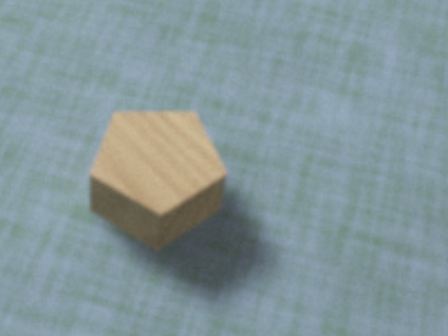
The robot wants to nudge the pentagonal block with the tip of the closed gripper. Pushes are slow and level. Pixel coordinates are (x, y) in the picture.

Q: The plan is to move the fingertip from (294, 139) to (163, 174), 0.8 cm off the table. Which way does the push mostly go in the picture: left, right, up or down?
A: left

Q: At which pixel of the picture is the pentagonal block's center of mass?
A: (155, 175)

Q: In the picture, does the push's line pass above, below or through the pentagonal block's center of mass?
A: Through it

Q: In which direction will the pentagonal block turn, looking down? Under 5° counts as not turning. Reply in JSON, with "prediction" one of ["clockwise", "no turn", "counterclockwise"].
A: {"prediction": "no turn"}
